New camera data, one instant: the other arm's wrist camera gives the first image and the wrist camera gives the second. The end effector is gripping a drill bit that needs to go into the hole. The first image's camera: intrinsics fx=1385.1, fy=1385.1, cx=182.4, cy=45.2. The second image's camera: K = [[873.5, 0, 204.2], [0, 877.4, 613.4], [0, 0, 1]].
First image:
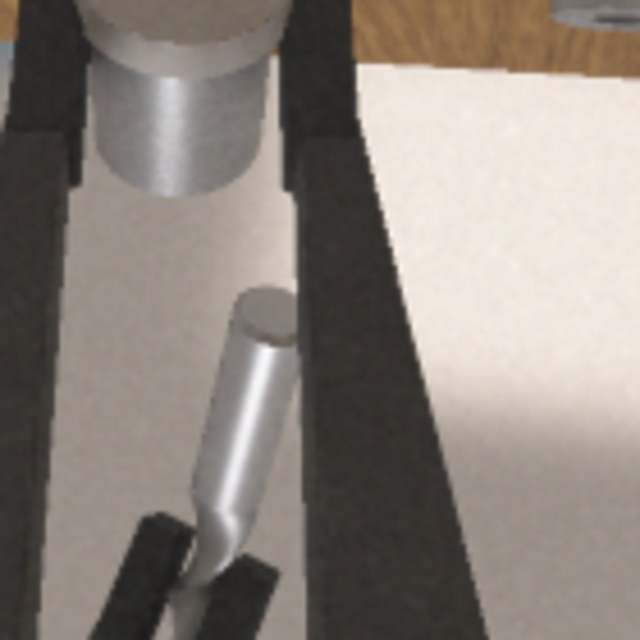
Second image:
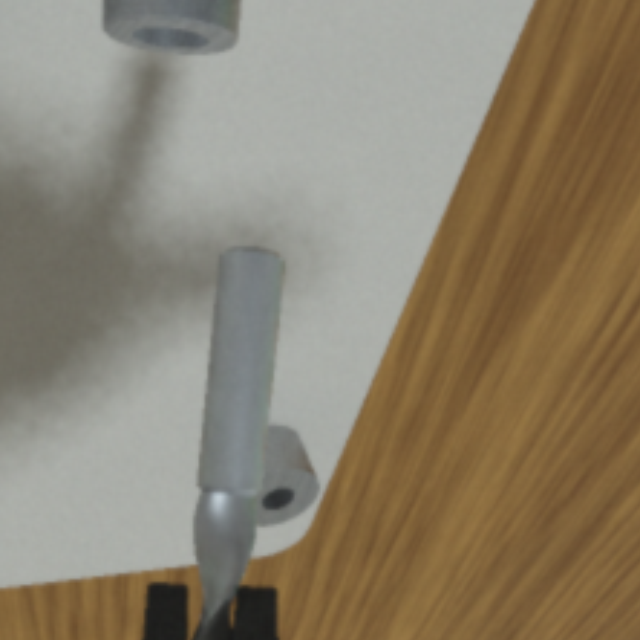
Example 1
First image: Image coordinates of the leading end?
x=274, y=310

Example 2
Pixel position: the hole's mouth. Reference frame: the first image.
x=177, y=131

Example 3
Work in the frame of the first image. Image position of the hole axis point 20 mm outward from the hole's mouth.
x=173, y=244

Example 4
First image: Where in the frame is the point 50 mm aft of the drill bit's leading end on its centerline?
x=207, y=563

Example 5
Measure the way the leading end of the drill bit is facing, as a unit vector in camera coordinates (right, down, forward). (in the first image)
[0.14, -0.80, -0.59]

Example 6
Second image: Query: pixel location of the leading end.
x=252, y=253

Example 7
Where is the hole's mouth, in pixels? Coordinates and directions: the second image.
x=170, y=38

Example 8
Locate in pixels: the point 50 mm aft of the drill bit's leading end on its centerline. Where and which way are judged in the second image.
x=216, y=610

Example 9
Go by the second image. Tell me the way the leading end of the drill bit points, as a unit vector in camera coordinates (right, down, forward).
[0.10, -0.98, -0.15]

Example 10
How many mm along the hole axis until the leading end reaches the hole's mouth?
24.4 mm

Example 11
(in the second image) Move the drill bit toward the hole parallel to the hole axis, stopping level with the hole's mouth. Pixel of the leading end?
x=271, y=47

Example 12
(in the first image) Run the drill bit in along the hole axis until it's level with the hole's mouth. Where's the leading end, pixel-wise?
x=293, y=177

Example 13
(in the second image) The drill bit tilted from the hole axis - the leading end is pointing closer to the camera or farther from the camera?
farther

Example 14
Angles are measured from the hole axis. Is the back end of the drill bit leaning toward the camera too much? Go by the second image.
Yes

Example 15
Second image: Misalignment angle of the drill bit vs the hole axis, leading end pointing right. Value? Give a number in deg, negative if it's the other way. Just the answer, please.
+1

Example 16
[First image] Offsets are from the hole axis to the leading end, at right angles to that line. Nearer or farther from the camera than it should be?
nearer

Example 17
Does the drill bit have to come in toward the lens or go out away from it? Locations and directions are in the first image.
out

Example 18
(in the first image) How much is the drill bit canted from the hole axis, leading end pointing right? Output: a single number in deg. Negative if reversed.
+6

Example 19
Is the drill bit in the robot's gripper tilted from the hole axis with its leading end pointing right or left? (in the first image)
right
